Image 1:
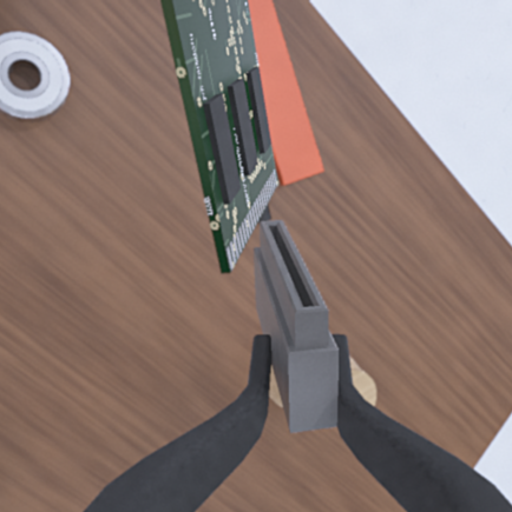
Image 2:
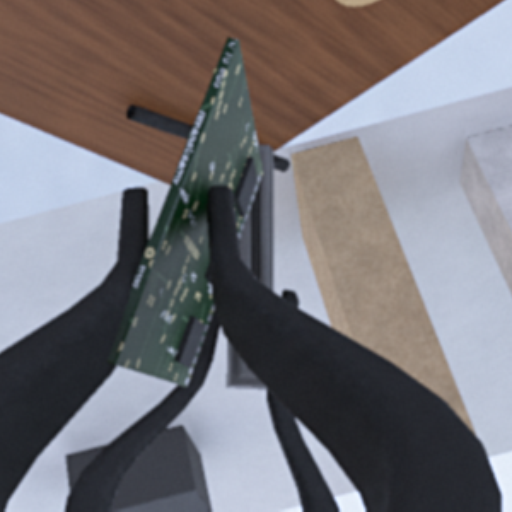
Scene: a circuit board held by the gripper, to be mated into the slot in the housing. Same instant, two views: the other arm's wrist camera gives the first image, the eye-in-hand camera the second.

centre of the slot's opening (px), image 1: [288, 257]
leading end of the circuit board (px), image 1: [254, 222]
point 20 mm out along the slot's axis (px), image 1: [286, 158]
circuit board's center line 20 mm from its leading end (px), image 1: [234, 112]
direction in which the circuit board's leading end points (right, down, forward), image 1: [0.14, 0.89, 0.44]
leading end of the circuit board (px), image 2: [222, 274]
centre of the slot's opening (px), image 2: [255, 254]
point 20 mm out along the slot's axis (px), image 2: [264, 235]
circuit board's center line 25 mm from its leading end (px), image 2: [208, 250]
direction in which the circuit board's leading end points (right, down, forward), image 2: [0.14, 0.34, 0.93]
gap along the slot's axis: 9.9 mm
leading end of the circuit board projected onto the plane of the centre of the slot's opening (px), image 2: [220, 282]
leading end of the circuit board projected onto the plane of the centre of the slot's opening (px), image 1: [256, 271]

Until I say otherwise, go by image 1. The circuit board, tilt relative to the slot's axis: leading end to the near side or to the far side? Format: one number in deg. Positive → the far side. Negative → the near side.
1

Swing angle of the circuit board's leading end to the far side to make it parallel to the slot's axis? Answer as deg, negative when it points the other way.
-1

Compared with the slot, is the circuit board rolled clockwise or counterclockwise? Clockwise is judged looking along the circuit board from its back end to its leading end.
clockwise

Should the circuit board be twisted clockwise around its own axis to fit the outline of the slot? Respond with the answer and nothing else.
no

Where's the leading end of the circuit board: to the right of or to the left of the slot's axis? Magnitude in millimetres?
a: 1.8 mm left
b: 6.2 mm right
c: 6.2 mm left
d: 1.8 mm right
c

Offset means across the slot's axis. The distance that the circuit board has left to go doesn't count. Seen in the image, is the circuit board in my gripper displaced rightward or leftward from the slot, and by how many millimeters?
Leftward, 6.2 mm

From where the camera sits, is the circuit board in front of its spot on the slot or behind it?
in front

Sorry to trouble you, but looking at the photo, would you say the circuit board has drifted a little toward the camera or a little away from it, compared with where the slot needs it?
toward

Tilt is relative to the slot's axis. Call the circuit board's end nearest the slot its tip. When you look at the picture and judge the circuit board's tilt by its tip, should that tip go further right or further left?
The tip should go further left.

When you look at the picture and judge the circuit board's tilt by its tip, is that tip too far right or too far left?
The tip is too far right.

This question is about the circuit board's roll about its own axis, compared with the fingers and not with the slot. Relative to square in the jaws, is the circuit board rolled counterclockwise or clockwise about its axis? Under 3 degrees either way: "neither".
clockwise
